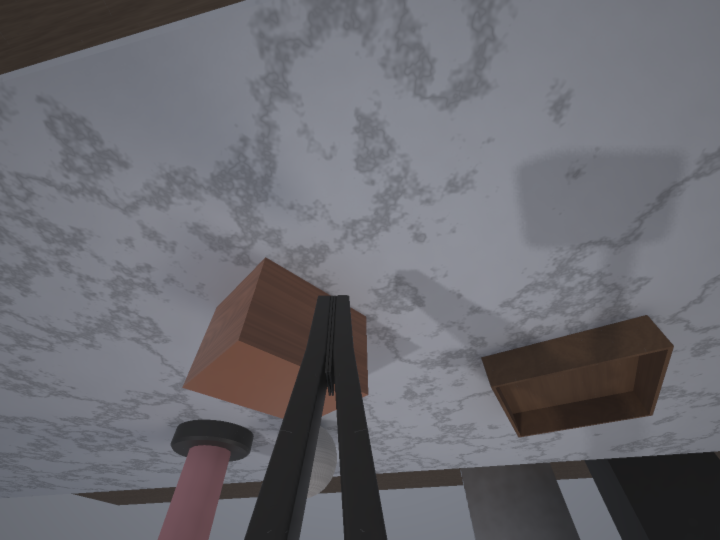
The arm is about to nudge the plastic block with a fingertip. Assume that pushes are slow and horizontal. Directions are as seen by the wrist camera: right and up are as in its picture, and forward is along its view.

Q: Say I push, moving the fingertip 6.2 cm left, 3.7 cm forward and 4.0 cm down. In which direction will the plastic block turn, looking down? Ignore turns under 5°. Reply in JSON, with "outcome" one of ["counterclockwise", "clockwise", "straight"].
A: {"outcome": "counterclockwise"}
